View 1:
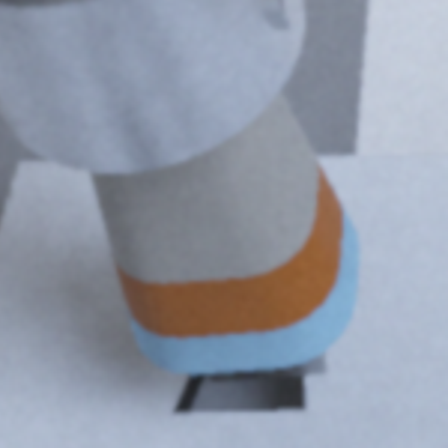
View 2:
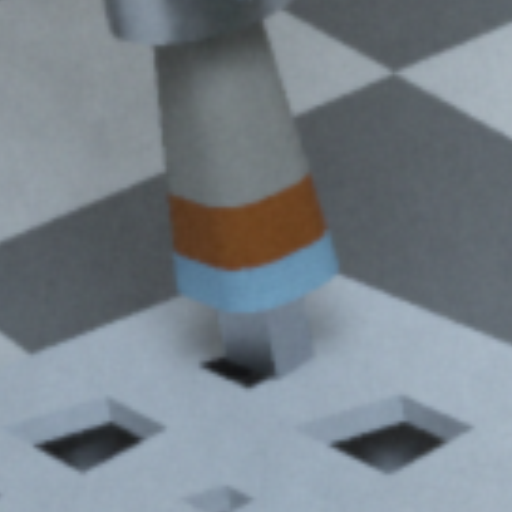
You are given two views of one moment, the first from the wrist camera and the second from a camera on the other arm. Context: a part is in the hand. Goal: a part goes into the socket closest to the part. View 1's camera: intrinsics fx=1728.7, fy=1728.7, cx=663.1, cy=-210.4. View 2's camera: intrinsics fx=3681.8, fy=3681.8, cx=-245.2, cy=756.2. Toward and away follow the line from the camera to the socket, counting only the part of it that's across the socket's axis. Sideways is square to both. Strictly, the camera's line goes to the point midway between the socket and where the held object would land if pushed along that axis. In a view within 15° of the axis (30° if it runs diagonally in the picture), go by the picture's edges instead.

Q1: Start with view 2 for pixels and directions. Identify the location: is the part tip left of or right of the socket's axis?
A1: right
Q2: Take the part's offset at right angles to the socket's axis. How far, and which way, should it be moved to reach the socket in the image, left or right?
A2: 2.0 mm left
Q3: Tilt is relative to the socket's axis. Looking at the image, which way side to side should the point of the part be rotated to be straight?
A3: Left
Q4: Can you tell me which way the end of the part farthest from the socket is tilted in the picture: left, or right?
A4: Left
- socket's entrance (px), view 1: x=247, y=370
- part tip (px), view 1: x=274, y=345
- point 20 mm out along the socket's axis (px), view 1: x=168, y=173
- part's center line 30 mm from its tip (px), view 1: x=150, y=42
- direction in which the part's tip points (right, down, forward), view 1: [0.04, 0.71, 0.70]
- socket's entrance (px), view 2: x=250, y=366
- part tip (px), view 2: x=274, y=361
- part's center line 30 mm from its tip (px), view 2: x=203, y=6
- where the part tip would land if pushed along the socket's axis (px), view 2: x=274, y=364
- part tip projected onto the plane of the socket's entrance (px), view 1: x=274, y=347
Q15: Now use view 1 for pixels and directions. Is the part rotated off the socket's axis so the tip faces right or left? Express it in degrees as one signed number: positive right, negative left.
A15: +1
